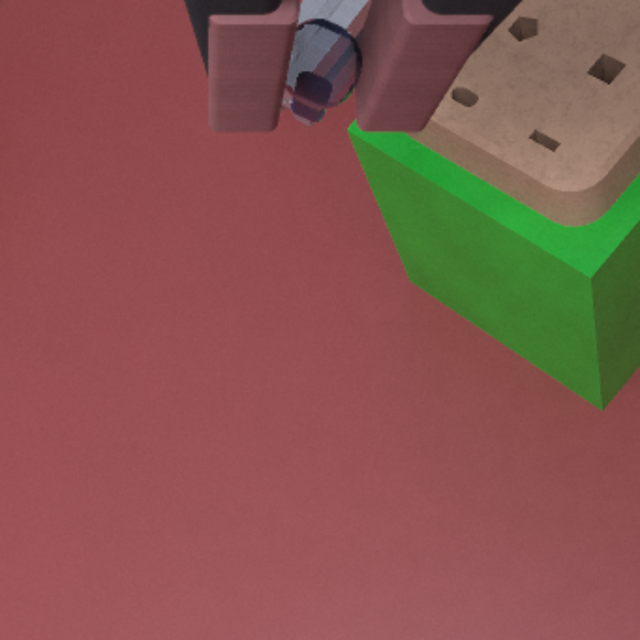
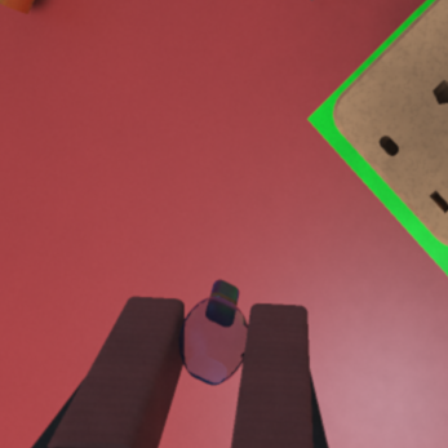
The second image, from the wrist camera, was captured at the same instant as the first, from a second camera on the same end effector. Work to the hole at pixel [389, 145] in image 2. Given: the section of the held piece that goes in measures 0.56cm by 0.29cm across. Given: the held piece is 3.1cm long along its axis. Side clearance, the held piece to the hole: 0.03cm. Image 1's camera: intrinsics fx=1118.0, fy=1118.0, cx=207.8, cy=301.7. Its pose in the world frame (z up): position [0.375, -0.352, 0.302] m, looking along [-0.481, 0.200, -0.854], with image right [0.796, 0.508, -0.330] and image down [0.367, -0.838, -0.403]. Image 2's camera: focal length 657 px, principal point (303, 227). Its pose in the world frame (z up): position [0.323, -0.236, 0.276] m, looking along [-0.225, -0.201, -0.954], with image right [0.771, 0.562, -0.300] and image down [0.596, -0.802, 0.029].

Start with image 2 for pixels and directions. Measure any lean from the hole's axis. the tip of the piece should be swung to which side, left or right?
right
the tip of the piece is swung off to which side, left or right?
left
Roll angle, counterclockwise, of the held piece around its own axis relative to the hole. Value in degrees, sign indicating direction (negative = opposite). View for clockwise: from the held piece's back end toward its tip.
16
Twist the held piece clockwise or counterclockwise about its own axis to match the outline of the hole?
Clockwise
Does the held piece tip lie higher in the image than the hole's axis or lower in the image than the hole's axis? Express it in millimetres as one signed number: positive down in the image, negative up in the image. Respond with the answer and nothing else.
33
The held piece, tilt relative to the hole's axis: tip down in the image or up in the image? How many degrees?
Up, 18 degrees
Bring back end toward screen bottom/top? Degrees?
Toward screen top, 18°
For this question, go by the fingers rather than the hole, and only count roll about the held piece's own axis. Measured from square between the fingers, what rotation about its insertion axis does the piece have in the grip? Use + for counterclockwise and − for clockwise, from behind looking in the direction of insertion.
-26°
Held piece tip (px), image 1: (307, 110)
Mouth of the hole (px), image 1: (464, 96)
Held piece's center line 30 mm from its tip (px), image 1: (326, 39)
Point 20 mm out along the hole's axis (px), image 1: (450, 39)
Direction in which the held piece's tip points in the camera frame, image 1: [0.00, 0.15, 0.99]
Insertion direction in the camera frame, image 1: [0.33, 0.40, 0.85]
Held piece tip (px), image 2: (226, 288)
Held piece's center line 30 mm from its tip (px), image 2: (207, 368)
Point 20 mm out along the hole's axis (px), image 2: (374, 138)
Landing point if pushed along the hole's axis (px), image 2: (305, 265)
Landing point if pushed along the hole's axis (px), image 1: (374, 256)
